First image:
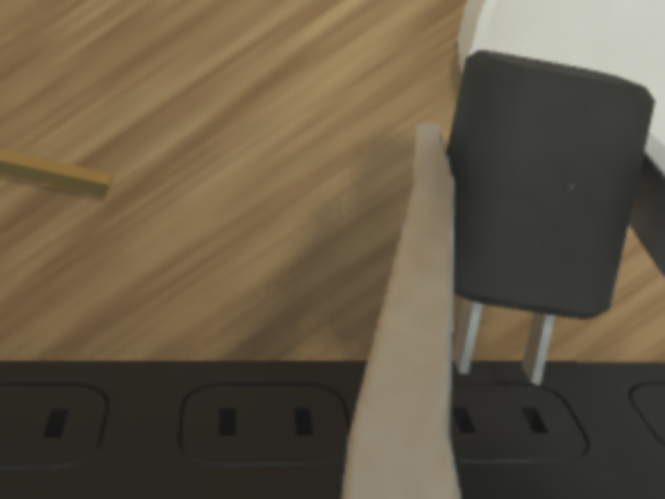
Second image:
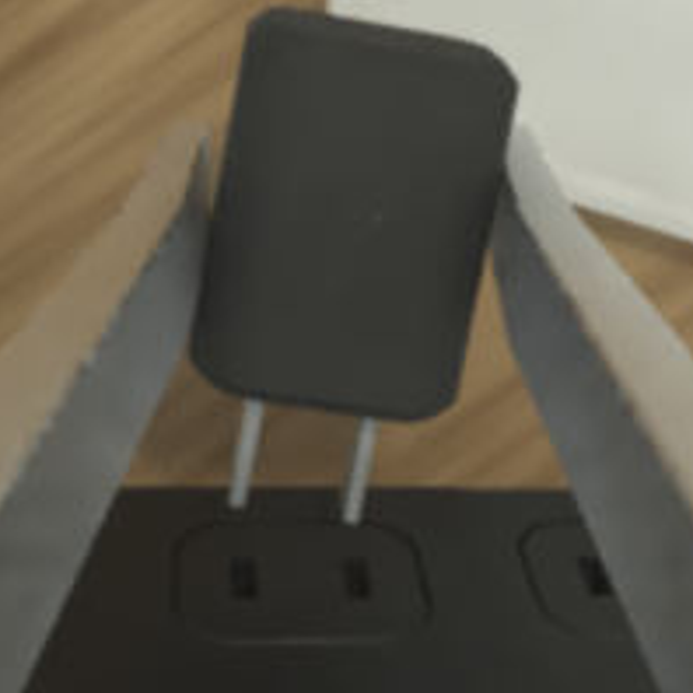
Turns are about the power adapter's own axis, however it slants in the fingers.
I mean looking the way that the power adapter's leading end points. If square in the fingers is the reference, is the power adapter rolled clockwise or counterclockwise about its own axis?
counterclockwise
